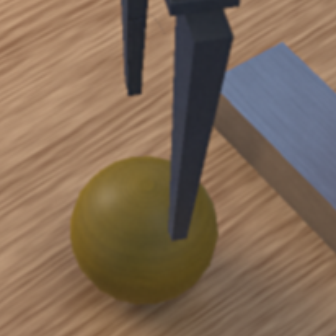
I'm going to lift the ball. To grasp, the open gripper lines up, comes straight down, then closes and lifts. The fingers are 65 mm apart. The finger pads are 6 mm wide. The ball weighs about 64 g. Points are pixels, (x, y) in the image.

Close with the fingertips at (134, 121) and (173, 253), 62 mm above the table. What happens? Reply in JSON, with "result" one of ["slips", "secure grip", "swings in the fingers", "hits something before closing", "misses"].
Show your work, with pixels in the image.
Way in: clear.
Between the pads: nothing. They close 3 mm short of it.
Answer: {"result": "misses"}
